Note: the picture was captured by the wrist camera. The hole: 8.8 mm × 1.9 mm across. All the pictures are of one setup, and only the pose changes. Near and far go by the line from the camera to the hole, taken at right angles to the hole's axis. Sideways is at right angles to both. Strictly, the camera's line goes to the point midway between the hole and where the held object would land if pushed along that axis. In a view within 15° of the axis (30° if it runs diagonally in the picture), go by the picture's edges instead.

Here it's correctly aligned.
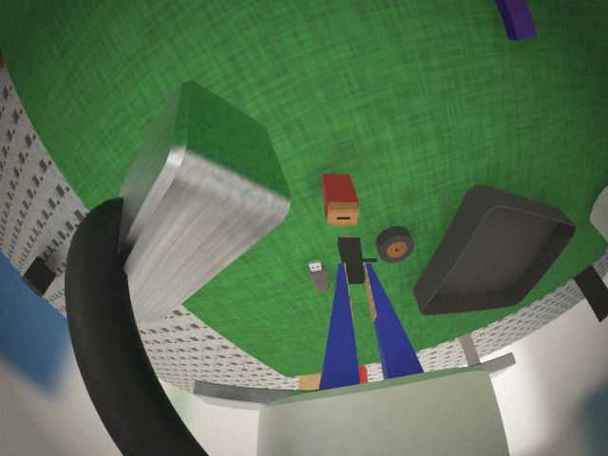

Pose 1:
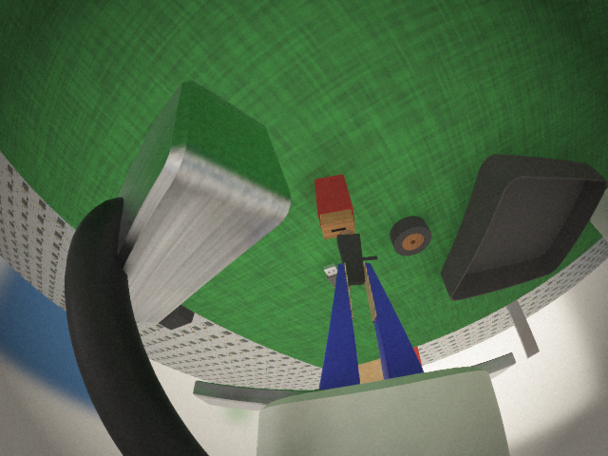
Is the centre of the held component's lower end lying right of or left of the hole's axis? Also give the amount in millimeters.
right, 5 mm
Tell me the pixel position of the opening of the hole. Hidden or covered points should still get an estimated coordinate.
[338, 229]
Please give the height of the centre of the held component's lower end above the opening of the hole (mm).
2 mm

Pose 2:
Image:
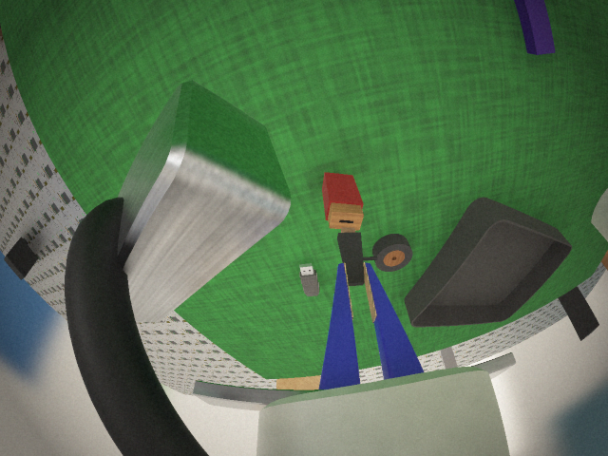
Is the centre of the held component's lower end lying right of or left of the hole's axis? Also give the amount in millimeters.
0 mm
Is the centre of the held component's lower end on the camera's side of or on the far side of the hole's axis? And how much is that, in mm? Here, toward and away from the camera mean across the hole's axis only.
0 mm
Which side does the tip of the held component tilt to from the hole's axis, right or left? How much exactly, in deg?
right, 2.7°
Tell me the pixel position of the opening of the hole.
[346, 221]
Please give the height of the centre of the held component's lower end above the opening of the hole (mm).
6 mm

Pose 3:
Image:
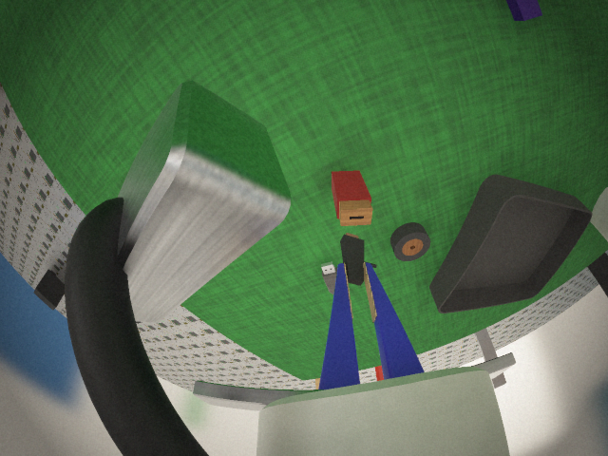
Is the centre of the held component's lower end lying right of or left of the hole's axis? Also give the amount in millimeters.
left, 5 mm
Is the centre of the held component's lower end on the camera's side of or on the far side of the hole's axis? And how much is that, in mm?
far side, 5 mm
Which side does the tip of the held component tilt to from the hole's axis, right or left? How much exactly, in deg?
right, 5.9°
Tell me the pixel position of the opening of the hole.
[356, 217]
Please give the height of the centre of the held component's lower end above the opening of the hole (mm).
8 mm

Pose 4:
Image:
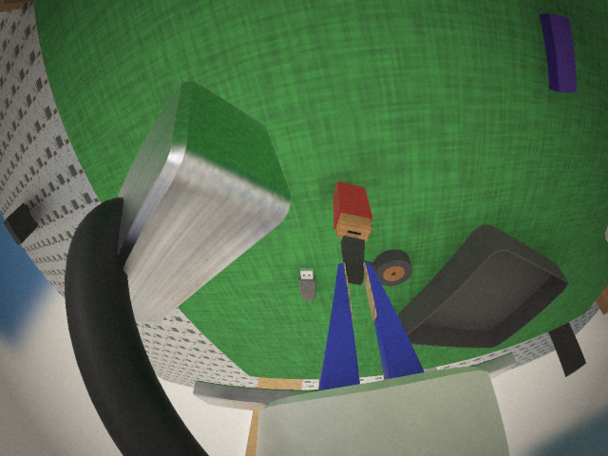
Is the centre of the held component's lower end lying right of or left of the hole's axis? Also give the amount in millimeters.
left, 1 mm
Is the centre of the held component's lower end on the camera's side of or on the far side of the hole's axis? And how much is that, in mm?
camera's side, 1 mm
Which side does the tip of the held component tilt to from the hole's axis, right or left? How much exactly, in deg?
right, 1.9°
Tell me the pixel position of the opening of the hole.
[354, 232]
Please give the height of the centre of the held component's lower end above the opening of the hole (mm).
3 mm

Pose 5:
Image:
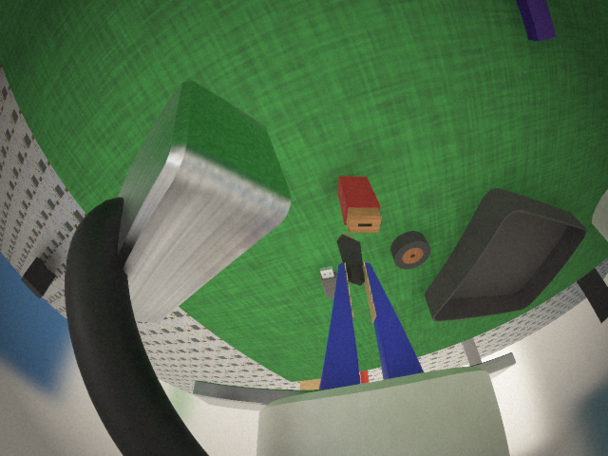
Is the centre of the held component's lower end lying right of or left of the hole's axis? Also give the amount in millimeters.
left, 12 mm
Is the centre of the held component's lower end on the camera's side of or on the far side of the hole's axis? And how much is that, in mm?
far side, 1 mm
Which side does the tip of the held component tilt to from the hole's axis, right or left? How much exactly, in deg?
0.0°
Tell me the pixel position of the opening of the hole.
[365, 225]
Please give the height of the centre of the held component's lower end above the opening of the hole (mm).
4 mm

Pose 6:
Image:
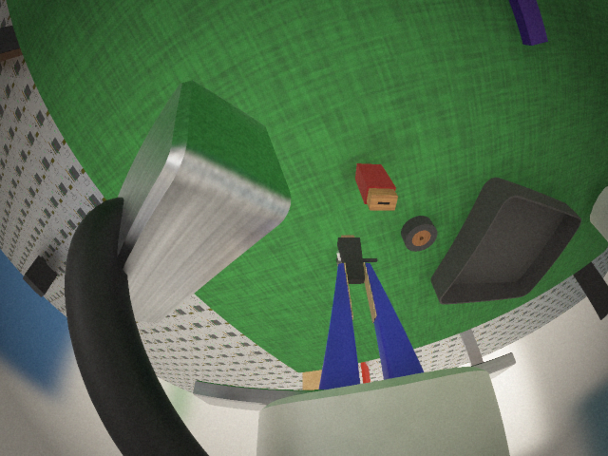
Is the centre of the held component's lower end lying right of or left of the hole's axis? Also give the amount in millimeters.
left, 29 mm
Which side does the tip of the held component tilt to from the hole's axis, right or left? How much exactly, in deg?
0.0°
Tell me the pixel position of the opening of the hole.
[383, 203]
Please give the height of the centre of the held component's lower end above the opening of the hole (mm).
28 mm

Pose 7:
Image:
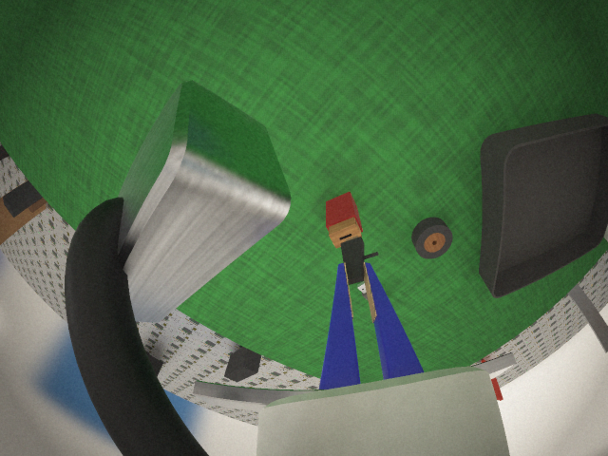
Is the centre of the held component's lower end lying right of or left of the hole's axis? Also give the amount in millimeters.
right, 4 mm
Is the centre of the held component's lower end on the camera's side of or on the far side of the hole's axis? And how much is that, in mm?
camera's side, 6 mm
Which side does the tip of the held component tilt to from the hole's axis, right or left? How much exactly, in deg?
right, 2.3°
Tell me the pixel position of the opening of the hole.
[345, 236]
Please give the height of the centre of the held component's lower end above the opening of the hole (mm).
12 mm
